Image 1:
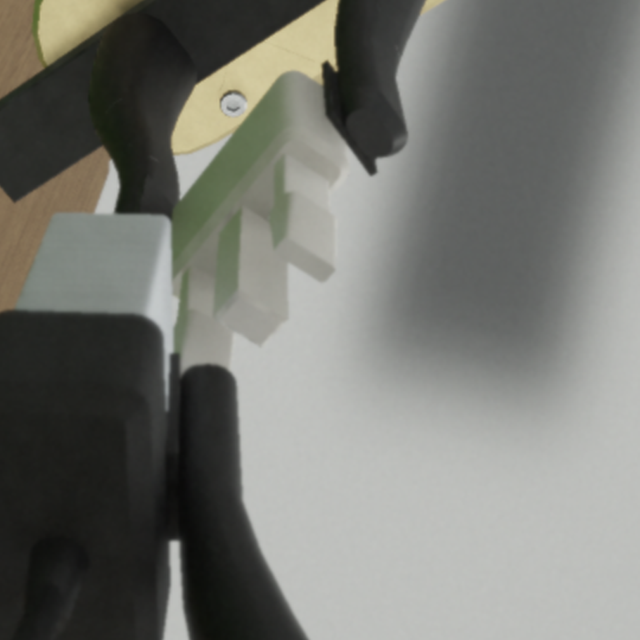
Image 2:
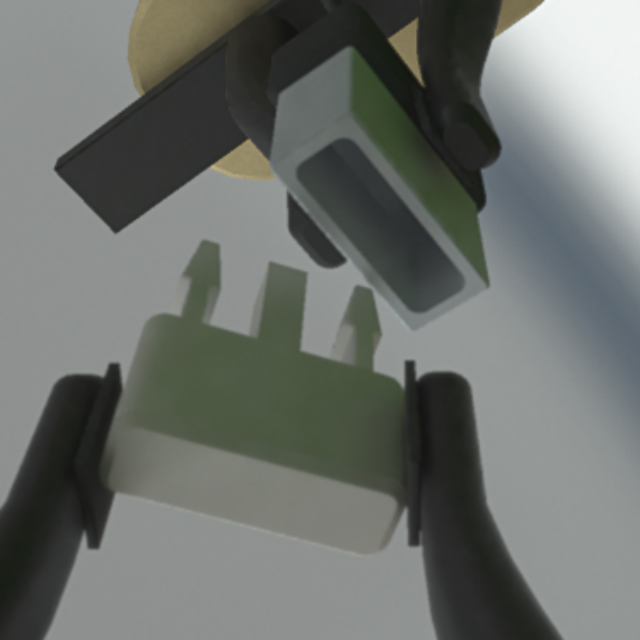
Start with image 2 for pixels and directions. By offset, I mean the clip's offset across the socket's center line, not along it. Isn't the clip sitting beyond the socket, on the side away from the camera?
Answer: Yes

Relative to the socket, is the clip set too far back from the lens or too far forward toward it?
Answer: Too far back from the lens, 7 mm.

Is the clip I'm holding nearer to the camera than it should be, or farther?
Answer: It's farther than it should be.

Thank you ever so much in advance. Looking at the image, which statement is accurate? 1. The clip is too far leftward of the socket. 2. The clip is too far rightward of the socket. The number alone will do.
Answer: 1

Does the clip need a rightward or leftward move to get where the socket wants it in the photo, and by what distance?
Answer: Rightward, 11 mm

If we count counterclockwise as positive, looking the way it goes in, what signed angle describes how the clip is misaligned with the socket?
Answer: 35°

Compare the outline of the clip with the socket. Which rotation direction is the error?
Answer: Counterclockwise

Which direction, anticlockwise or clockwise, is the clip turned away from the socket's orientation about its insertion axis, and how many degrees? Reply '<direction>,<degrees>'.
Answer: anticlockwise,35

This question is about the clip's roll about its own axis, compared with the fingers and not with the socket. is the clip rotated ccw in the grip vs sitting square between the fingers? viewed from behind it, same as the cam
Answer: no

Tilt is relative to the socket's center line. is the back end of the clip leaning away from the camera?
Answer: no
